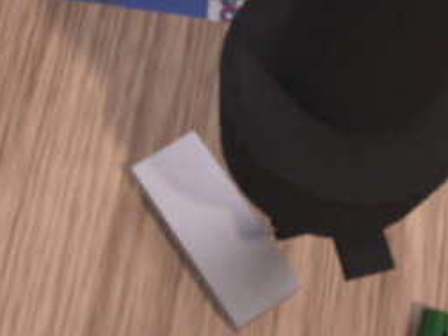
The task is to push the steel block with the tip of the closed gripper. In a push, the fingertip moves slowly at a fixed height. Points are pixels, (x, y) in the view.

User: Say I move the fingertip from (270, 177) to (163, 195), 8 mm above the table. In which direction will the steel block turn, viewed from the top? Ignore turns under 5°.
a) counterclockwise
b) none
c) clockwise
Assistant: a

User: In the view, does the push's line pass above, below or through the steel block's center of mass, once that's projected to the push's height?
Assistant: Above it

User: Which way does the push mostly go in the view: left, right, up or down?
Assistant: left
